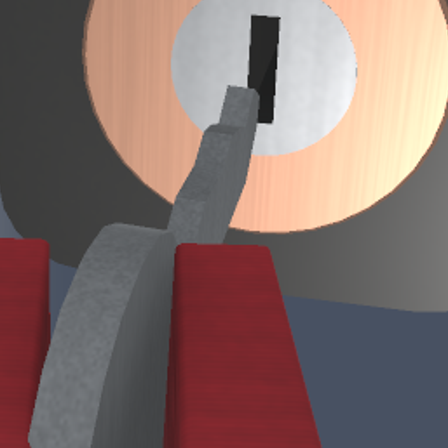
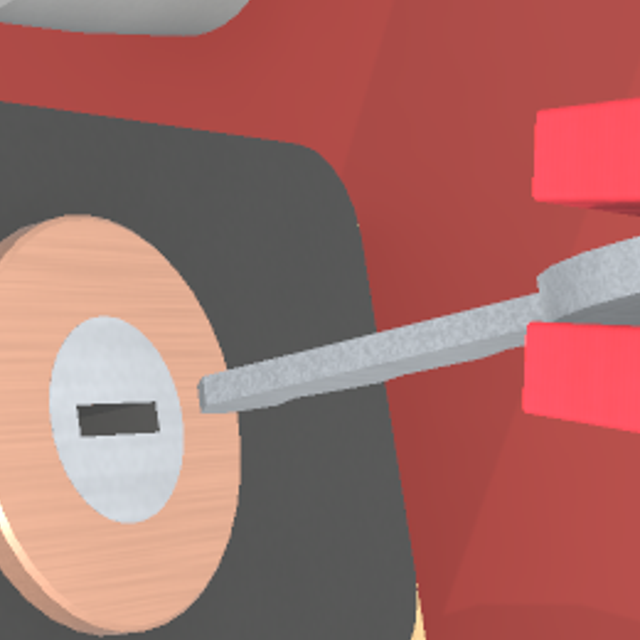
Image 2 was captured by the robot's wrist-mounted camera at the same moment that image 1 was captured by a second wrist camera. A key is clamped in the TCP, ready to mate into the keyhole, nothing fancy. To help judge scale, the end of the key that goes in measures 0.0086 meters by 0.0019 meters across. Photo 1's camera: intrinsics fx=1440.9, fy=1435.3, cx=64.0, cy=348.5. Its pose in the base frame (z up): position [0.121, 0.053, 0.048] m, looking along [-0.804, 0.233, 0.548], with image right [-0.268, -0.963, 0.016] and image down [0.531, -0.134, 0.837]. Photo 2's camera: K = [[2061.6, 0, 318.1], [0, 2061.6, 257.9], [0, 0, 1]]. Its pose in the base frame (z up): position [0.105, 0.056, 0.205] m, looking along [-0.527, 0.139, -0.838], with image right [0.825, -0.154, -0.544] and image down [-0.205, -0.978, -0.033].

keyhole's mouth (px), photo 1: (262, 70)
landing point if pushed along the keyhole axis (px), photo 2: (119, 418)

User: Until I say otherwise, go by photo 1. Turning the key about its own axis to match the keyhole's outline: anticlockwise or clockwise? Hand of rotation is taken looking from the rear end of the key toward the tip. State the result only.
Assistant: anticlockwise

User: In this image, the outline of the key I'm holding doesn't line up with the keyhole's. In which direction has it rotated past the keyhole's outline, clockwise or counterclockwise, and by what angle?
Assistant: Clockwise, 2°.

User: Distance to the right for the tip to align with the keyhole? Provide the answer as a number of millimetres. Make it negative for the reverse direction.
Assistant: 0.0
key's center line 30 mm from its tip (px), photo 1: (148, 339)
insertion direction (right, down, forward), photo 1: [0.27, -0.53, 0.80]
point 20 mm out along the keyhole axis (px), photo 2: (358, 368)
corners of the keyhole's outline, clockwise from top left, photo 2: (75, 405), (155, 401), (160, 432), (80, 437)
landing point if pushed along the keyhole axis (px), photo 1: (262, 69)
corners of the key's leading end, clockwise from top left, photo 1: (233, 92), (259, 96), (256, 127), (231, 124)
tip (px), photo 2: (211, 399)

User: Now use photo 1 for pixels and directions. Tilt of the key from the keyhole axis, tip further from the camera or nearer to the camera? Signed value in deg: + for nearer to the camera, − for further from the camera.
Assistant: 3
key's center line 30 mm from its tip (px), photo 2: (596, 306)
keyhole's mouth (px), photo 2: (118, 419)
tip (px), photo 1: (245, 110)

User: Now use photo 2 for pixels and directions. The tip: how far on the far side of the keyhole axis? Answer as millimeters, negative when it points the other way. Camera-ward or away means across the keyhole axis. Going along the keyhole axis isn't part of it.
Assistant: 0.1

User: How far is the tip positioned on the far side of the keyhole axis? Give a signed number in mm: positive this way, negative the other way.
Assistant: 0.1

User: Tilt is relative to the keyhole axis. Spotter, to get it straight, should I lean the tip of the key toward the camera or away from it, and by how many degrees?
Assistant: Toward the camera, 3°

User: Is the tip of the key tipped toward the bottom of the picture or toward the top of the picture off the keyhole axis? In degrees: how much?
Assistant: down, 1 degree
